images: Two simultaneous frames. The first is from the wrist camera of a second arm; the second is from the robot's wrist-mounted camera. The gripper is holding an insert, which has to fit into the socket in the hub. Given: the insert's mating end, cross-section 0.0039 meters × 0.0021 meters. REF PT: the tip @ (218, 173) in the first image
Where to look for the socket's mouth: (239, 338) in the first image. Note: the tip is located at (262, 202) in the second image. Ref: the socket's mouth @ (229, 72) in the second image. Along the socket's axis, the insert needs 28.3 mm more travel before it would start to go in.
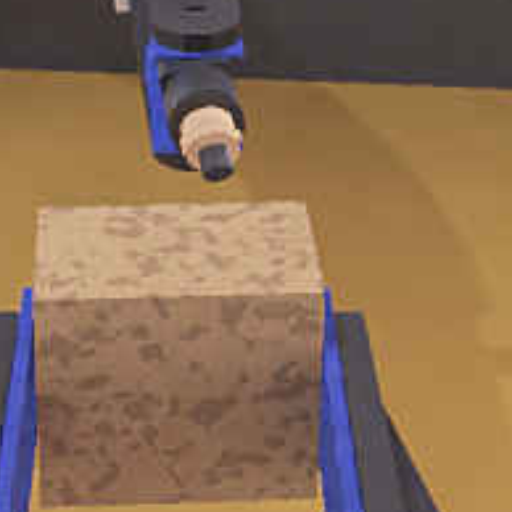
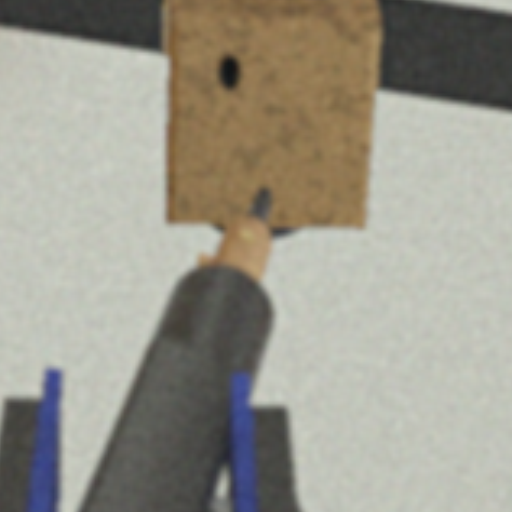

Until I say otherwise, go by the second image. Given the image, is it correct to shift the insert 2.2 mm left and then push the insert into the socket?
No. Tilt the insert's tail end 13 degrees right, pivoting on its tip. Roll it 11 degrees counterclockwise, as seen from its tail end. Then make that move, and guide it straight in.
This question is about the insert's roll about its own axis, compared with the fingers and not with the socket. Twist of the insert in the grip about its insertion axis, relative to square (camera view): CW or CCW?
CW
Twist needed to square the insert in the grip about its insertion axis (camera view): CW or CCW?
CCW
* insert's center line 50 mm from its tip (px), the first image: (193, 69)
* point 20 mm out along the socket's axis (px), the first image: (224, 229)
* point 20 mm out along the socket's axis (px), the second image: (236, 158)
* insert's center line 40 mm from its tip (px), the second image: (171, 447)
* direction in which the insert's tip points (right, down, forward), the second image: [0.23, -0.32, 0.92]
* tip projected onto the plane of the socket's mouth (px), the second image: (249, 74)
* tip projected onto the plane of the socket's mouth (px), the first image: (237, 320)
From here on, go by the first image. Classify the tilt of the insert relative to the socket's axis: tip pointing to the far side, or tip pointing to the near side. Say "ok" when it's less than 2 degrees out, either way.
near side
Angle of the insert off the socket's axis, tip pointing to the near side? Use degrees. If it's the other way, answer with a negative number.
13
